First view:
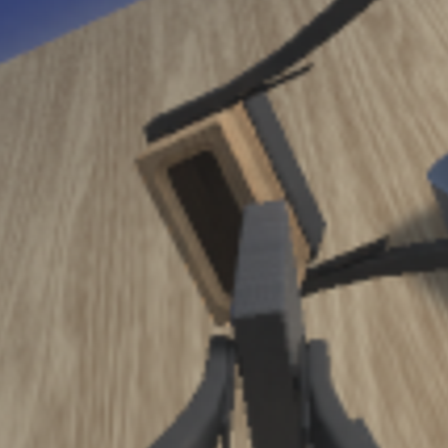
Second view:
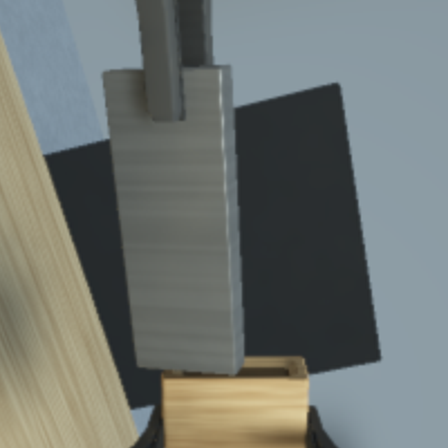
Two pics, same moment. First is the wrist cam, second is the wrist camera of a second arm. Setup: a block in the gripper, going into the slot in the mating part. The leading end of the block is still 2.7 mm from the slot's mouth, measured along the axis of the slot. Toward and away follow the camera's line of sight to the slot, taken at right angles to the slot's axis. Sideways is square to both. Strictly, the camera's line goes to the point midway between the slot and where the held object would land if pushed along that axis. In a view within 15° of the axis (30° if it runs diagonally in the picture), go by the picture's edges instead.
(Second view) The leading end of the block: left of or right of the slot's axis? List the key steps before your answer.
Tip at (190, 365), slot at (235, 366)
Gap along the axis ≈ 2.7 mm
Pushed straight in, it lands at (190, 376)
Its miss has a component of 44.5 px left
Scale that way ≈ 4.08 px/mm
Offset = 44.5 / 4.08 = 10.9 mm
Answer: Left

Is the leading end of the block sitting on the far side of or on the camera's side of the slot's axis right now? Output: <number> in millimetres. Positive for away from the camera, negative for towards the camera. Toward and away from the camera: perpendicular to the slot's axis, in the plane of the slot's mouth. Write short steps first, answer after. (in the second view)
The second view: tip at (190, 365), slot at (235, 366)
The first view: tip at (275, 267), slot at (217, 227)
Let g be the gap along the axis, d the offset away from the second view's camera, and s the offset to the right in the second view
s ≈ -10.9 mm
In the second view it looks 0.2 mm out along the axis: 0.94 g + 0.33 d + 0.01 s = 0.2
In the first view it looks 0.8 mm out along the axis: 0.27 g + 0.82 d - 0.51 s = 0.8
Solving: g = 2.7 mm, d = -6.7 mm
Answer: -6.7

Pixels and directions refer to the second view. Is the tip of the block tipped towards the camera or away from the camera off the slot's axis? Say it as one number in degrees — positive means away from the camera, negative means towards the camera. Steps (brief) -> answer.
If it were straight, the block would be seen about 71° from end-on
It's seen about 66° from end-on
Its back end leans 71 - 66 = 5° towards the camera, so its tip points away from the camera
Answer: 5

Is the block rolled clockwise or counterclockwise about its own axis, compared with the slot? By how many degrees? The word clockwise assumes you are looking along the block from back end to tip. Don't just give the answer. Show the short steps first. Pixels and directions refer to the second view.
Across its tip, its midline runs from (144, 361) to (238, 369)
Matched to the slot, that would run from (140, 367) to (240, 363)
So it's rolled about 17° clockwise
Answer: Clockwise, 17 deg

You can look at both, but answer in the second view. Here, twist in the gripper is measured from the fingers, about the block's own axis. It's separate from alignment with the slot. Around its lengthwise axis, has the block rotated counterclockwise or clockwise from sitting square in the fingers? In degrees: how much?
Counterclockwise, 11 deg
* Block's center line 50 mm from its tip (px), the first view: (271, 360)
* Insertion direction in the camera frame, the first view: [0.10, -0.34, 0.94]
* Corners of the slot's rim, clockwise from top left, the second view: (182, 360), (288, 360), (291, 373), (179, 373)
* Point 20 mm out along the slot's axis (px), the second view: (235, 287)
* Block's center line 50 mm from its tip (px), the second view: (172, 144)
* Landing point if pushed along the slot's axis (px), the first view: (276, 263)
